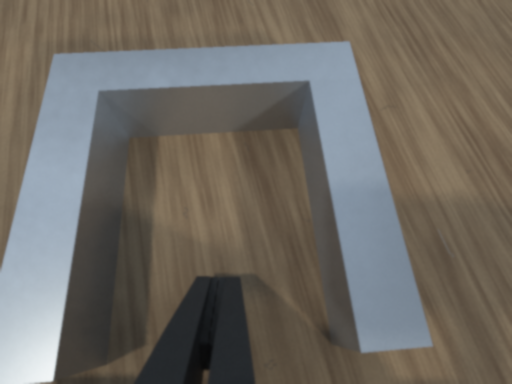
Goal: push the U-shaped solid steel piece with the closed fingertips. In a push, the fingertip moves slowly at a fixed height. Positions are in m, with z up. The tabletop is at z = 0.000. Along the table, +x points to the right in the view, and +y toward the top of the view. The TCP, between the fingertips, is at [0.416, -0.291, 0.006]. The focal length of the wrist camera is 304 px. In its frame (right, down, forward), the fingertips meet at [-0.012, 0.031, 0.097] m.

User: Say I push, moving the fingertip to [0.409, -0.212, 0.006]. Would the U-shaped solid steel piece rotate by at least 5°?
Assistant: No.
